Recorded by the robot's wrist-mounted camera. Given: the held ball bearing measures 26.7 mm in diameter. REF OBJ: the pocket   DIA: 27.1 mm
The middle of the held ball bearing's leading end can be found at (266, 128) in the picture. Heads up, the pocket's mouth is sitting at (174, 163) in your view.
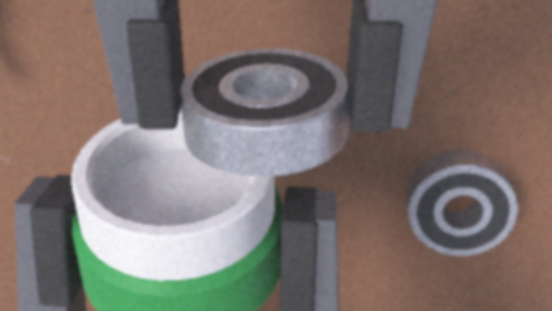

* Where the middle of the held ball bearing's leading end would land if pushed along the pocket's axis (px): (266, 155)
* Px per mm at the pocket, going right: 6.1
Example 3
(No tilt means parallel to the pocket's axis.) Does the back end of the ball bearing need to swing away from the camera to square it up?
No
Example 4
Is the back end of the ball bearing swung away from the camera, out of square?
Yes
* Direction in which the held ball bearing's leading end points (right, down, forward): [0.05, 0.89, 0.46]
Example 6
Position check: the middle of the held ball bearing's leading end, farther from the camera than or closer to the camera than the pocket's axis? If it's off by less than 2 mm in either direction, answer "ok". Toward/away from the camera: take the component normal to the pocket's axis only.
ok
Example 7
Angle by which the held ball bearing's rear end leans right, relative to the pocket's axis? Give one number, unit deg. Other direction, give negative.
-1
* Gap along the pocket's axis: 5.7 mm
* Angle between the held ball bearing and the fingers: 9°
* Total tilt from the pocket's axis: 7°
